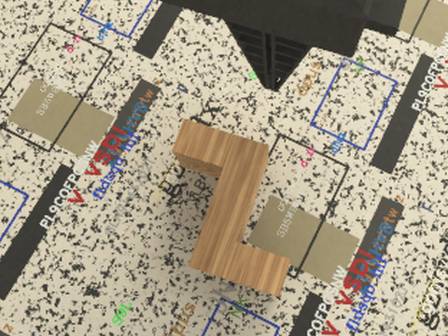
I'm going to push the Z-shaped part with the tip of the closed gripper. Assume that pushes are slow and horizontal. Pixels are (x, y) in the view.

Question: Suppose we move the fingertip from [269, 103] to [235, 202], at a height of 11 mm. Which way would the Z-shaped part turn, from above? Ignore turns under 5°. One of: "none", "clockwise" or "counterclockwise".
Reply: none
